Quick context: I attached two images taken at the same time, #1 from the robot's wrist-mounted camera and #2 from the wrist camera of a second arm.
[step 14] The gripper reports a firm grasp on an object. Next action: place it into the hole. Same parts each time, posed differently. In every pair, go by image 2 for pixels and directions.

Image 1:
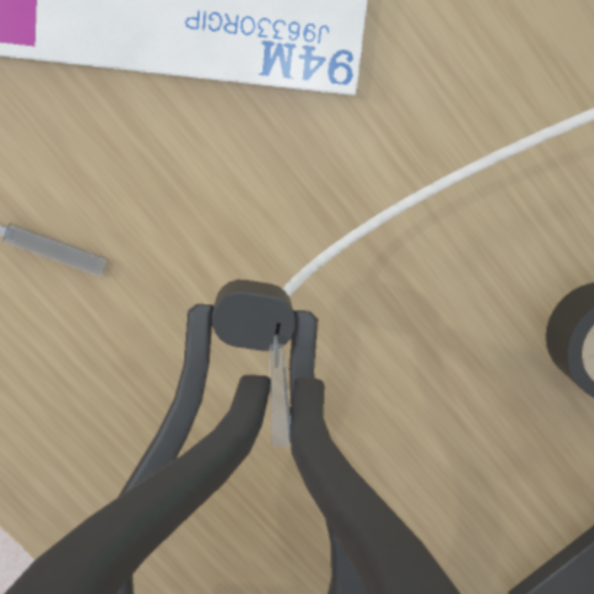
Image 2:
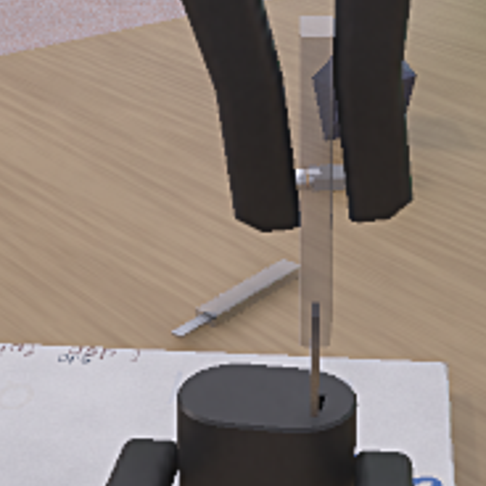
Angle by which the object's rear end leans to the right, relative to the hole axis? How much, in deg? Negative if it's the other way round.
-1
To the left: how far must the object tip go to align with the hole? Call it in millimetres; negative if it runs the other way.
-0.5
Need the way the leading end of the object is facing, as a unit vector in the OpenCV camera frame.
[0.00, 0.90, 0.43]
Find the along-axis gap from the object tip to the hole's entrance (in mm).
0.8

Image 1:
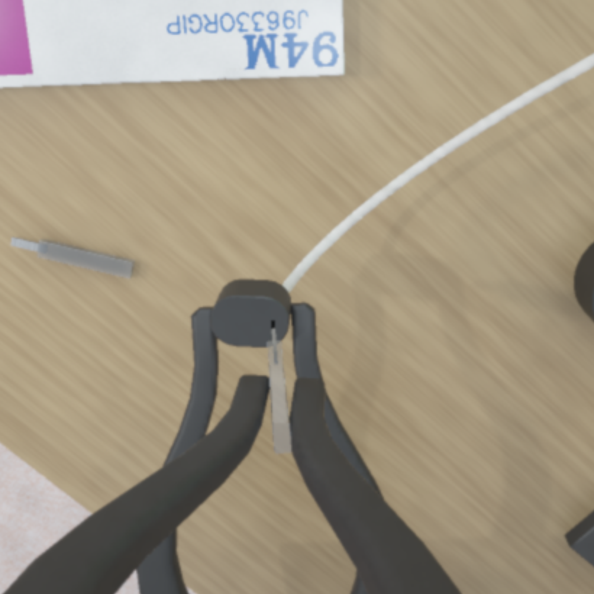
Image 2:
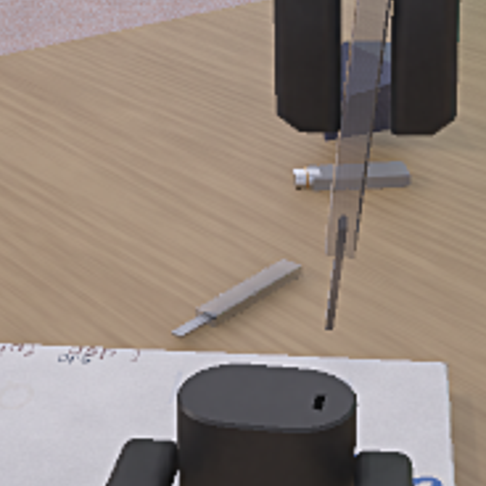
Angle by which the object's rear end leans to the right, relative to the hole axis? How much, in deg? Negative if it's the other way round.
6
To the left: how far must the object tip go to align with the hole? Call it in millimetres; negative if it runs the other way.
1.2
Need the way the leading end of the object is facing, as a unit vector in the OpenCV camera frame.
[-0.10, 0.90, 0.43]
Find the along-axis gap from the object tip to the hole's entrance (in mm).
10.7
